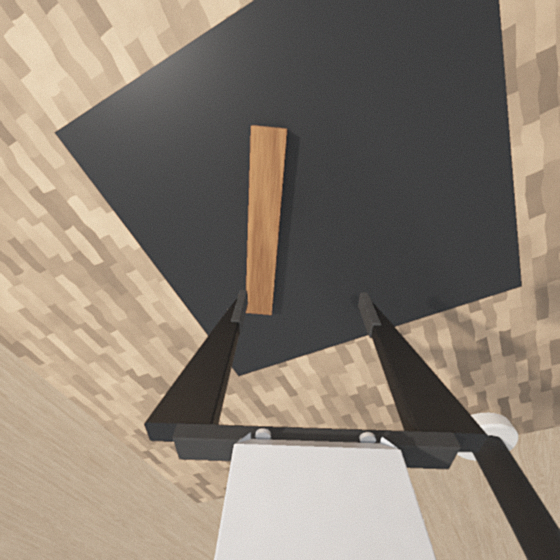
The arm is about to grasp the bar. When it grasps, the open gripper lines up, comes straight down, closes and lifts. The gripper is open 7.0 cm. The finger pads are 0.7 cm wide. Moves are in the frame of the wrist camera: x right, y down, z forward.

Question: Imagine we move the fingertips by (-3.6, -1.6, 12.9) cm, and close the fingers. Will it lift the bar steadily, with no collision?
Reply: Yes

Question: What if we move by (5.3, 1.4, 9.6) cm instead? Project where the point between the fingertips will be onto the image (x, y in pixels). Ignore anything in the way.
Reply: (350, 306)

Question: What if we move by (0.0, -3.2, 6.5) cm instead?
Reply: (297, 255)
